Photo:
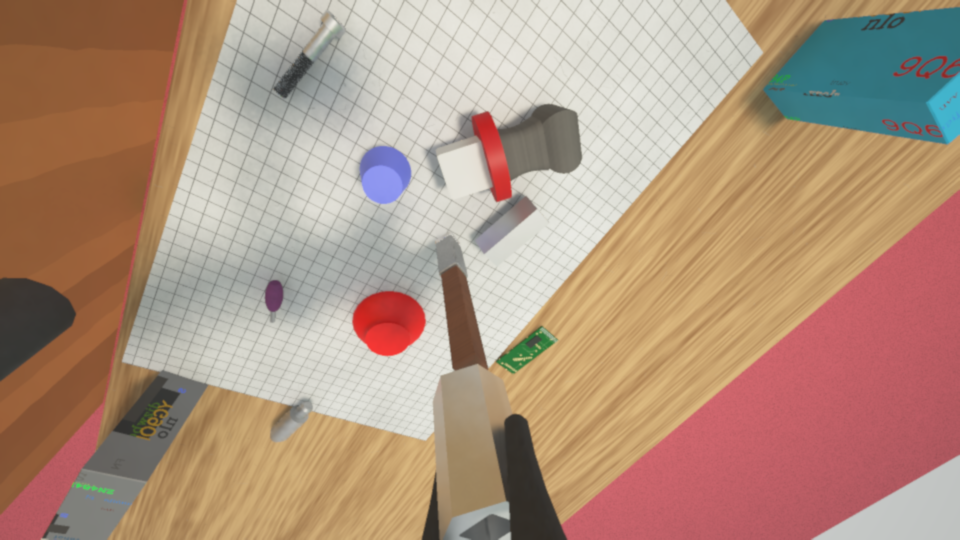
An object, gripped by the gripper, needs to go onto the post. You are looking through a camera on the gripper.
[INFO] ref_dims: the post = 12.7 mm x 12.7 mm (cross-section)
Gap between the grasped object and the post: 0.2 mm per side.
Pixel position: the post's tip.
(471, 370)
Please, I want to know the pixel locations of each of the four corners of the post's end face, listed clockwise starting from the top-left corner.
(454, 369), (474, 358), (486, 371), (467, 382)
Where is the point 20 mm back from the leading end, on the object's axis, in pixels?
(475, 435)
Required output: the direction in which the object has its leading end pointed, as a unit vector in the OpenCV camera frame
[-0.16, -0.51, 0.85]
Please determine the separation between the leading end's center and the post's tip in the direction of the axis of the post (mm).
17.1
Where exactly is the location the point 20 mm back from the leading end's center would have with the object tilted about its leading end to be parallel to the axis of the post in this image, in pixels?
(475, 435)
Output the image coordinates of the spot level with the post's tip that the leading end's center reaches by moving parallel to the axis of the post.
(462, 359)
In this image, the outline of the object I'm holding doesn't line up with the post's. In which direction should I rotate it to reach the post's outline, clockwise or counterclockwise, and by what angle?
Clockwise, 12.4°.
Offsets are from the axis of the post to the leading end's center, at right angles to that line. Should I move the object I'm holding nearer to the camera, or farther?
I should move it farther.
